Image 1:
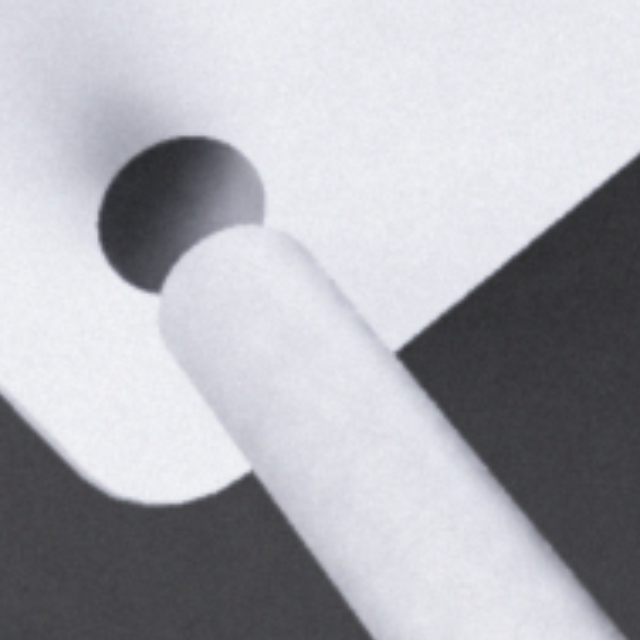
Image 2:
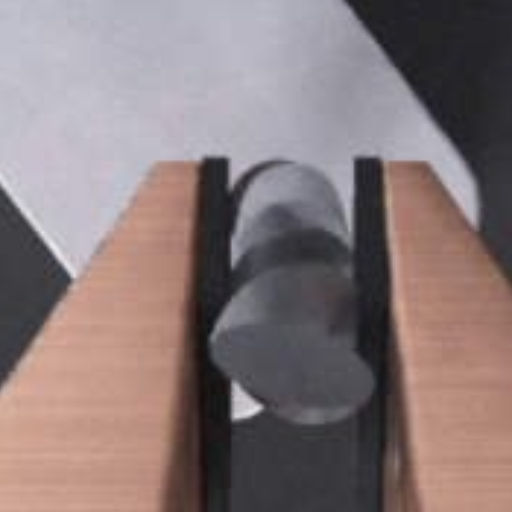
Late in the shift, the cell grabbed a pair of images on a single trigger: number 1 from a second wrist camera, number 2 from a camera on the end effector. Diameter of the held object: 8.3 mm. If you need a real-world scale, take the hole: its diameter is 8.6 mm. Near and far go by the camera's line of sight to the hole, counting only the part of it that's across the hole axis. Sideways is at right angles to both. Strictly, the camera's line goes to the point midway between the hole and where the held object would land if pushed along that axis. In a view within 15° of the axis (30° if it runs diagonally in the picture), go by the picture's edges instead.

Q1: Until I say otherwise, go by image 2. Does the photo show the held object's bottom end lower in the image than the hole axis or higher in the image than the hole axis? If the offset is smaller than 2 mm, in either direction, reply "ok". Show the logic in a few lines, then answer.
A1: Leading end at (292, 213), hole at (278, 211)
Gap along the axis ≈ 6.1 mm
Pushed straight in, it lands at (292, 207)
Its miss has a component of 4.3 px up in the image
Scale that way ≈ 12.02 px/mm
Offset = 4.3 / 12.02 = 0.4 mm
Answer: ok
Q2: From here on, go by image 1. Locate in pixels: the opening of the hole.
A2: (182, 217)
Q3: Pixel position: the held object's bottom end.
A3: (234, 295)
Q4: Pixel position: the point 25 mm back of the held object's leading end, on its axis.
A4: (447, 573)
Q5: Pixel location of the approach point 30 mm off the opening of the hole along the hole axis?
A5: (430, 538)
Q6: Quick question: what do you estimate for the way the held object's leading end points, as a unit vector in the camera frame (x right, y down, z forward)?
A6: [-0.49, -0.57, 0.66]
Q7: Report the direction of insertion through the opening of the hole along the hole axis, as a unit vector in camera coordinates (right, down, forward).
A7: [-0.49, -0.57, 0.66]
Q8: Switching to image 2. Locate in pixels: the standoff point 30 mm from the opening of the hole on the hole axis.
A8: (276, 246)
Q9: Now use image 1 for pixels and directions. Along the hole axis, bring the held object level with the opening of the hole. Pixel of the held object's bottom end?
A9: (189, 236)
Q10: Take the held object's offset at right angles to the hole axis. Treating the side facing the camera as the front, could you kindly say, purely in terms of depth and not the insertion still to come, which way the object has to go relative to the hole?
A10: Toward the front
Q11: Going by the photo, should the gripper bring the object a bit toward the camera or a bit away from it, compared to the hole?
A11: A bit toward the camera, 1.1 mm.
